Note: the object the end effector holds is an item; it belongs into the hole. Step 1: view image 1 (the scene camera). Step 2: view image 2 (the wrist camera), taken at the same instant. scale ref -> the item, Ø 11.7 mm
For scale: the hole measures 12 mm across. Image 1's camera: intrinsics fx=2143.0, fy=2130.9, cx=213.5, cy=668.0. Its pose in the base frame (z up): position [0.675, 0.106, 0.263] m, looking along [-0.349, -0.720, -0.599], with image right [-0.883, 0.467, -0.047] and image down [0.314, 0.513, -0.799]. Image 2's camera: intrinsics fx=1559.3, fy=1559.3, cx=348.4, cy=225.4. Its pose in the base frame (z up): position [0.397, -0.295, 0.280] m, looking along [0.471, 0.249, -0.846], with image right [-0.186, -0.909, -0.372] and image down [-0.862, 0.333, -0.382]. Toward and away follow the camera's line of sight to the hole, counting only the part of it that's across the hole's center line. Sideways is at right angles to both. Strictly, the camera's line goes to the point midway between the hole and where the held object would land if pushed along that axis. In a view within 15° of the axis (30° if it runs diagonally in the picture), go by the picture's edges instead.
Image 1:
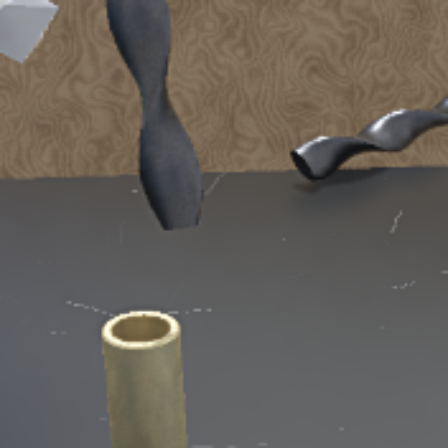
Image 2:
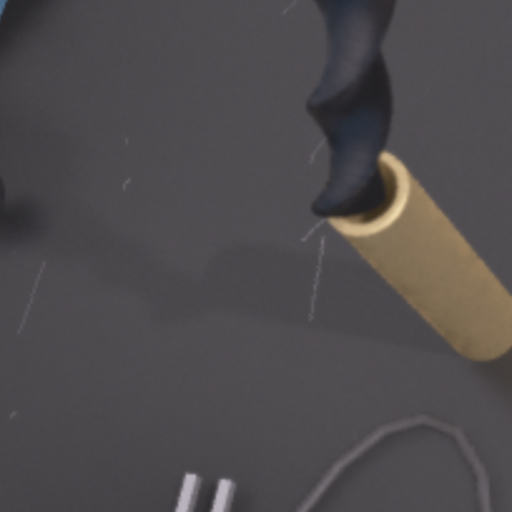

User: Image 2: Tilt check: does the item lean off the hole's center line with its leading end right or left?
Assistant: Left

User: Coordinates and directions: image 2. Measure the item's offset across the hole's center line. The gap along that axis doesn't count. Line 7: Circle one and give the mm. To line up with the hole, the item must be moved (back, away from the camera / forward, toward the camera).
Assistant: Back, away from the camera, 11.0 mm
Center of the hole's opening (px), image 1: (140, 328)
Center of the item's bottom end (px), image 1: (181, 227)
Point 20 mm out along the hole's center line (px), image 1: (133, 234)
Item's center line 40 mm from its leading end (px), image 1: (138, 15)
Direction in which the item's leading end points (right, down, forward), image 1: [0.20, 0.94, 0.28]
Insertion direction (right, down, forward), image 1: [0.05, 0.80, 0.60]
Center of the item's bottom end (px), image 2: (348, 201)
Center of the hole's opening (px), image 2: (363, 191)
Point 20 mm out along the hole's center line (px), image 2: (316, 138)
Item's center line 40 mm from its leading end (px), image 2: (348, 53)
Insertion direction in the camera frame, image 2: [0.37, 0.38, 0.85]
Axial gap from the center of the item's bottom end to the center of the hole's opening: 17.8 mm
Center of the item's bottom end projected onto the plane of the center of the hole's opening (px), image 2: (390, 246)
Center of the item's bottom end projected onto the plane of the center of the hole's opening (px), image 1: (186, 309)

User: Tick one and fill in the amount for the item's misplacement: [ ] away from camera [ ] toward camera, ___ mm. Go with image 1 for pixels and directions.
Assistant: Away from camera, 6.8 mm

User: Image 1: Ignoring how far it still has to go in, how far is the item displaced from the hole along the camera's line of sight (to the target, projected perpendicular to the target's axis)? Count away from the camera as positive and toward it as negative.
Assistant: +6.8 mm
